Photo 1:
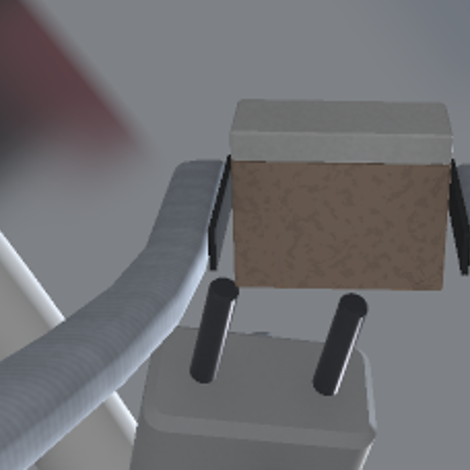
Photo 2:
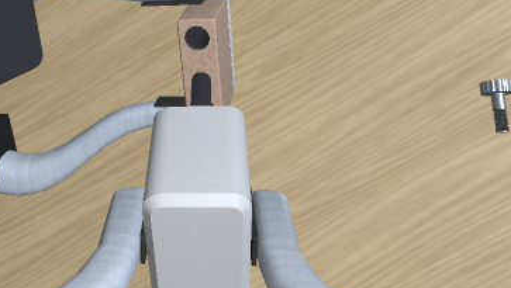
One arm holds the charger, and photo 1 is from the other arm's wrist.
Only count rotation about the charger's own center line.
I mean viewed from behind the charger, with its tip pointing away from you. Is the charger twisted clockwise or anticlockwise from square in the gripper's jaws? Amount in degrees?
2° anticlockwise
